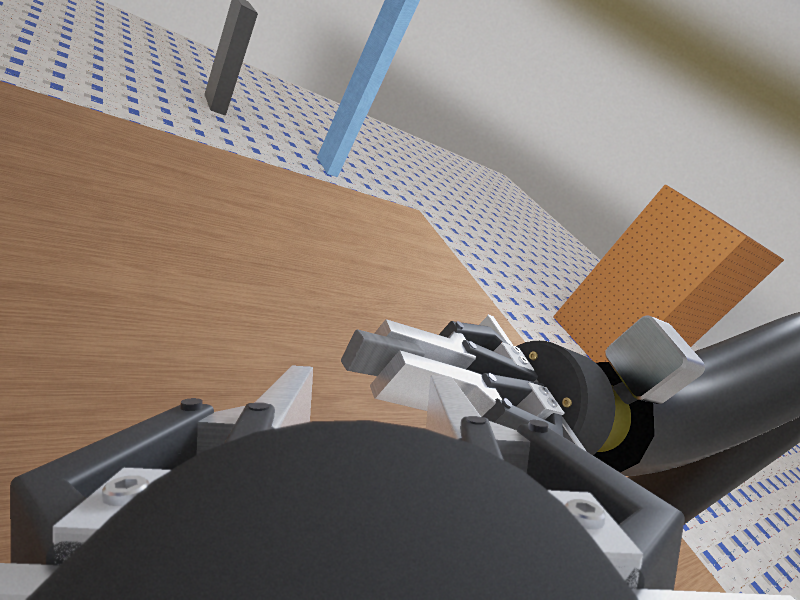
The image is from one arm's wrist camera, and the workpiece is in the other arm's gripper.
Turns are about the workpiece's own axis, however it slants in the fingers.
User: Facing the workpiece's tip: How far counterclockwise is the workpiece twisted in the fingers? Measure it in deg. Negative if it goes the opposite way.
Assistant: 15

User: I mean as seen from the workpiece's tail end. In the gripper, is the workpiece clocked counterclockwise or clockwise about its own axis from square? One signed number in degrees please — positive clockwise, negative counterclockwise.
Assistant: 15

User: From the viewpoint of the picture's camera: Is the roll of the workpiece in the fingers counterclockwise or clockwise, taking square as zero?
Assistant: Counterclockwise
